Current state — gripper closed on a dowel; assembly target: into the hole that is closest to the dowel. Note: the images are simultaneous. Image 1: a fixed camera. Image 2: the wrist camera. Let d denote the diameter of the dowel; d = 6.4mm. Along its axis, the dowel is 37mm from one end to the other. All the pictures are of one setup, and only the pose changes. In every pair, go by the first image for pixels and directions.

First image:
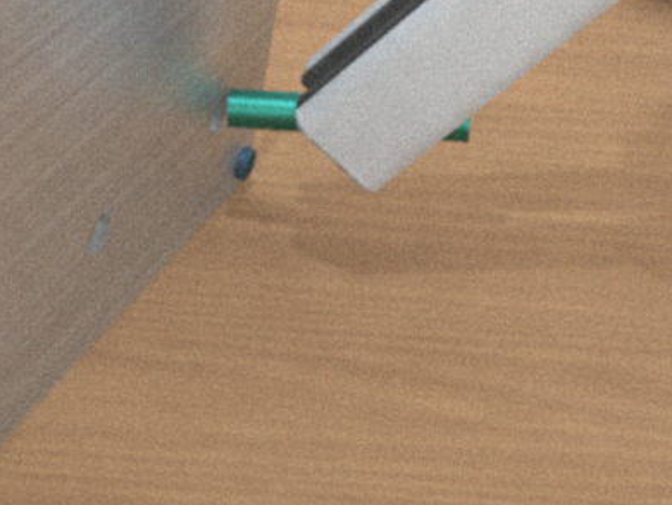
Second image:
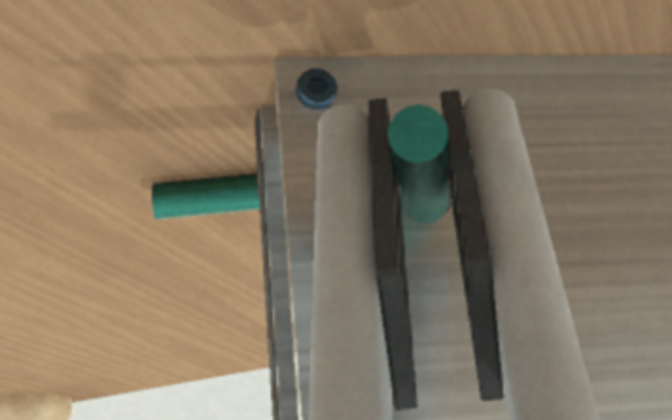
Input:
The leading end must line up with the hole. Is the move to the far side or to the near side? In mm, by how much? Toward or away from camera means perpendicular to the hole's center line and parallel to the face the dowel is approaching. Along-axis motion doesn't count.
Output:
0 mm

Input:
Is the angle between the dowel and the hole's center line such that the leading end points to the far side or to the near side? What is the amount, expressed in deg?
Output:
10 degrees to the near side

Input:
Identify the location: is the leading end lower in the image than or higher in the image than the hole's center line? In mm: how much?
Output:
2 mm higher

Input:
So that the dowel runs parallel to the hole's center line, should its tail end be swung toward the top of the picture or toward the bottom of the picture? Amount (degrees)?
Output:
15 degrees down
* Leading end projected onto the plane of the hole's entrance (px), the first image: [223, 105]

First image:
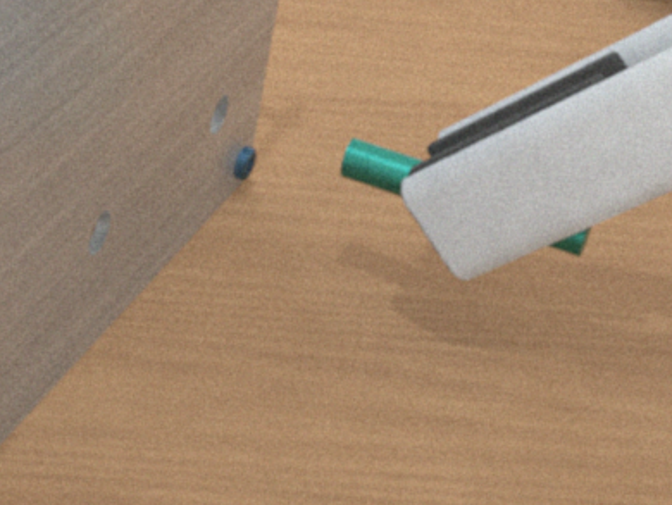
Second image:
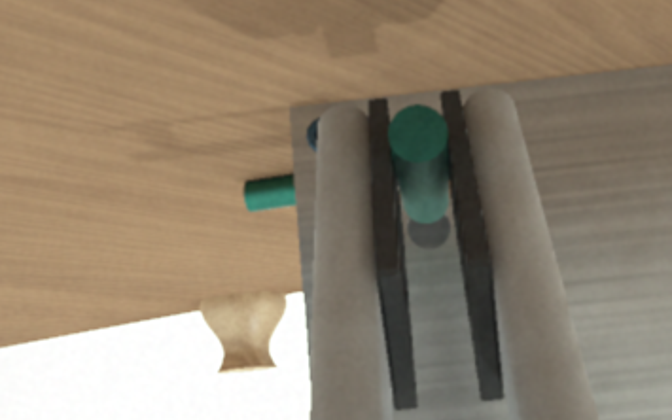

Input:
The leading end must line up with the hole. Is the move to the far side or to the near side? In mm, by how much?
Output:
0 mm

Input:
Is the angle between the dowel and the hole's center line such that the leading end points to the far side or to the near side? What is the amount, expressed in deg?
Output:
0 degrees

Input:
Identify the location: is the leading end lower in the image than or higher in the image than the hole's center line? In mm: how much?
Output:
0 mm

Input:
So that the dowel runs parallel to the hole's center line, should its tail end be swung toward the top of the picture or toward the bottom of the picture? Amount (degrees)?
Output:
0 degrees
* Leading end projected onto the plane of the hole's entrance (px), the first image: [219, 114]

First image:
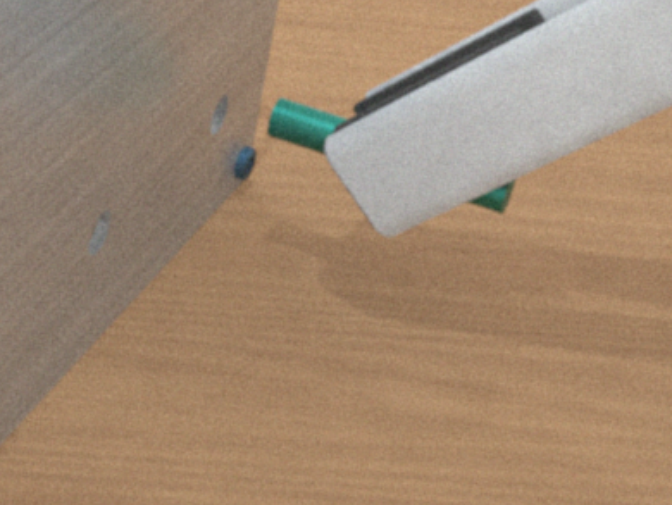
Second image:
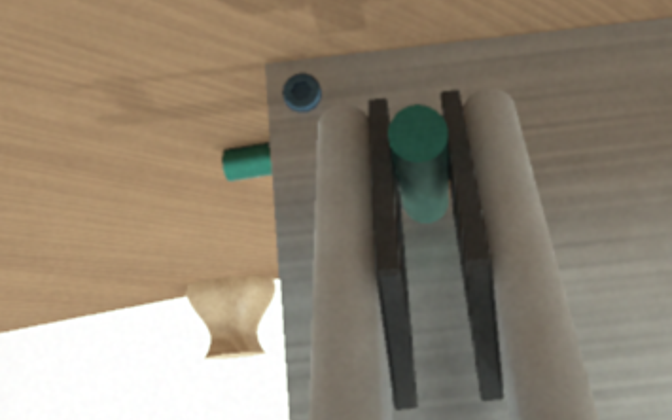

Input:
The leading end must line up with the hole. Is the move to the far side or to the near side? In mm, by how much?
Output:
4 mm to the far side

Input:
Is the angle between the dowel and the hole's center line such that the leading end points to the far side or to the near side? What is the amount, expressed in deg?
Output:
0 degrees

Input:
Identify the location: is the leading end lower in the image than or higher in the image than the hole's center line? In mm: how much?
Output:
2 mm higher

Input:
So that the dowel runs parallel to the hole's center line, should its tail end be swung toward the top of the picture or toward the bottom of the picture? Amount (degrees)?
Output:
0 degrees
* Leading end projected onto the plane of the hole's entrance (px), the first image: [218, 98]
